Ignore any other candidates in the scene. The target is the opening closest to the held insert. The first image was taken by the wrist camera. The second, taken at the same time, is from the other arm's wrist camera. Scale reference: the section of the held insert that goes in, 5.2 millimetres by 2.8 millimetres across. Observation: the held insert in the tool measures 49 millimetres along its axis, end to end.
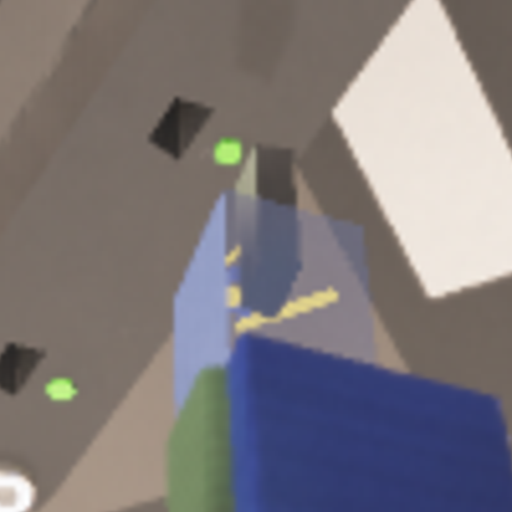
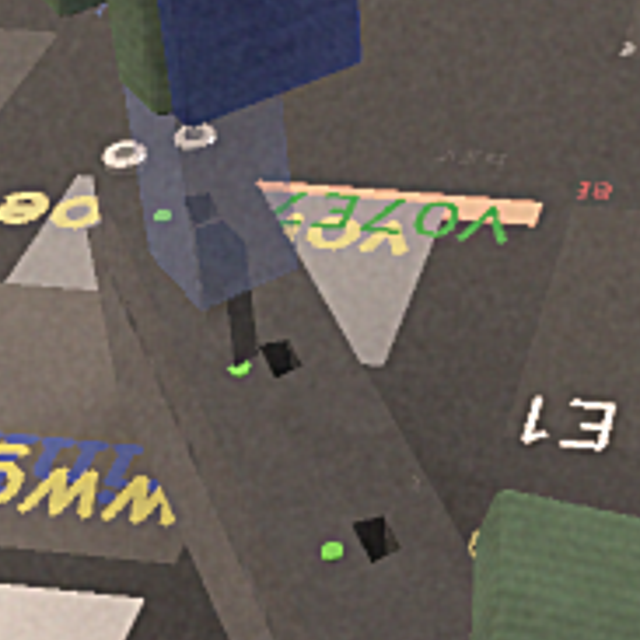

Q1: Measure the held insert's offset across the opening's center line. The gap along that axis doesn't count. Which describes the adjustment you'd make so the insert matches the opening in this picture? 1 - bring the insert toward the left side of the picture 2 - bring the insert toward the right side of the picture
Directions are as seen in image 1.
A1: 1
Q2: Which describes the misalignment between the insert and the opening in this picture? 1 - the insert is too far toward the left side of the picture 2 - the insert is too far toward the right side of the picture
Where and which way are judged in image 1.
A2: 2
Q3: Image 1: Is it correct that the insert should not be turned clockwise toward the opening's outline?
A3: No
